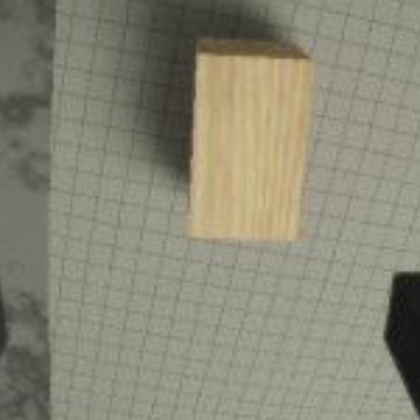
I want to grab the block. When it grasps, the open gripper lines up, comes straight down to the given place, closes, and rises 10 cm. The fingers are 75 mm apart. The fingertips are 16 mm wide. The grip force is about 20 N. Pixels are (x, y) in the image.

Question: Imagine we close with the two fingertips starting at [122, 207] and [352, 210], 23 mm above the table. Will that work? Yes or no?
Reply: Yes
